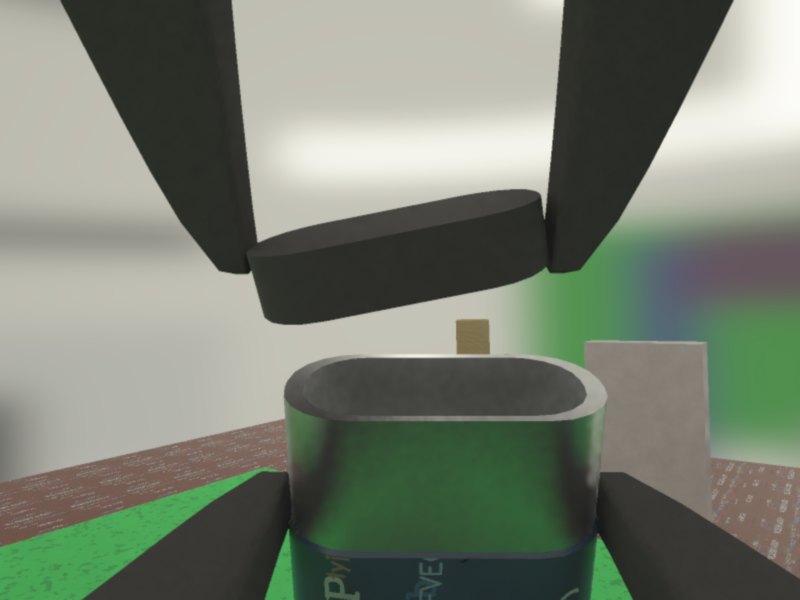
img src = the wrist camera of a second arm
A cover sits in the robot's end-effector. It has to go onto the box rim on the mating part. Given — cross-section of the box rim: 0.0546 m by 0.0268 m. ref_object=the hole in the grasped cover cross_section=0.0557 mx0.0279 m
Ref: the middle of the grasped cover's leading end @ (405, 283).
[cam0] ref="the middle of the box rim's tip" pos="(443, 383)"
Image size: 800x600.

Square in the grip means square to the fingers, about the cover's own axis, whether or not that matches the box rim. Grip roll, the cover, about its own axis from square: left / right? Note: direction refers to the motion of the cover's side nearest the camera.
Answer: Right
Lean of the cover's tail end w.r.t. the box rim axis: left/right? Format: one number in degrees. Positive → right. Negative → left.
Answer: -10.5
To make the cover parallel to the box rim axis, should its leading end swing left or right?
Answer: Left
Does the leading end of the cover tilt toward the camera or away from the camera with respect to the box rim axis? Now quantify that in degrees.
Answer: Away, 0.8°
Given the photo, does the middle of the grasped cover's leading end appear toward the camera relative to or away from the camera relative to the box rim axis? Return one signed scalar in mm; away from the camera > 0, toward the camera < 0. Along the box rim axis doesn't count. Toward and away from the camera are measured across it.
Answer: 21.8
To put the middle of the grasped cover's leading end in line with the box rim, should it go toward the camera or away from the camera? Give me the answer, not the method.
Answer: Toward
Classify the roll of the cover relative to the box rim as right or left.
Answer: Right
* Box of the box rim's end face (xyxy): [283, 354, 605, 421]
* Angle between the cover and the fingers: 13.4°
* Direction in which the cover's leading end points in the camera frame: [0.19, 0.94, 0.29]
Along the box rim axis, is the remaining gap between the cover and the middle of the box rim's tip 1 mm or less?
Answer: No
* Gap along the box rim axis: 11.9 mm
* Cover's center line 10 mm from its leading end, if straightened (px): (404, 235)
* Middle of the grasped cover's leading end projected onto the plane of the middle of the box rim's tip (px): (405, 338)
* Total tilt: 10.5°
